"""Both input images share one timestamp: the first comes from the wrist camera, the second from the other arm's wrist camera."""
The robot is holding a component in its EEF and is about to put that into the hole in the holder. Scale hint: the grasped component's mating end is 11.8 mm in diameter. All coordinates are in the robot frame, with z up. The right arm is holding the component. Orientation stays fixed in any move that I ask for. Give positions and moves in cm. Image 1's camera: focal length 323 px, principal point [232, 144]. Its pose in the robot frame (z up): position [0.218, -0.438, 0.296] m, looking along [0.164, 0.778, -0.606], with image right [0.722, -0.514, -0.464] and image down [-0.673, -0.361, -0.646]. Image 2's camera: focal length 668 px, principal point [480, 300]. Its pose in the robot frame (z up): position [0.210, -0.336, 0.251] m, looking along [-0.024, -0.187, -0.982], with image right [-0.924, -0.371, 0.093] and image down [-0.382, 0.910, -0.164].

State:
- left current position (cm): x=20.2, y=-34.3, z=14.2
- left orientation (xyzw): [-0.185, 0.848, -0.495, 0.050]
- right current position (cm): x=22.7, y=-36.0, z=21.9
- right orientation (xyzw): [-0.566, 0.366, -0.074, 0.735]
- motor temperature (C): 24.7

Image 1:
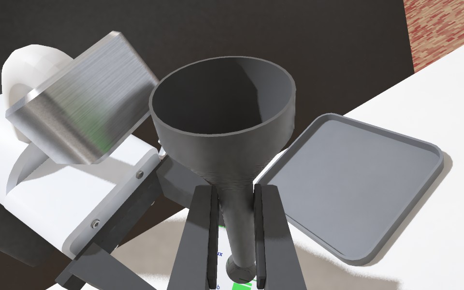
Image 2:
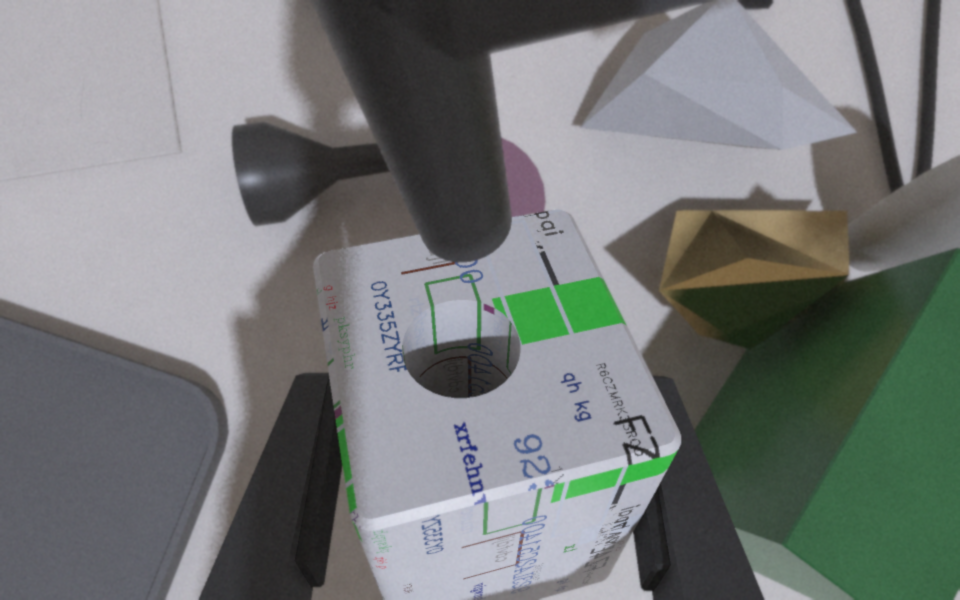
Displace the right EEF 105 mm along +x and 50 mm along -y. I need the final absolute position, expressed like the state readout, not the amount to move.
x=33.2, y=-41.0, z=21.9
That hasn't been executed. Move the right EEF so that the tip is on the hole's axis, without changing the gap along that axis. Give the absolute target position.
x=22.7, y=-35.9, z=22.0
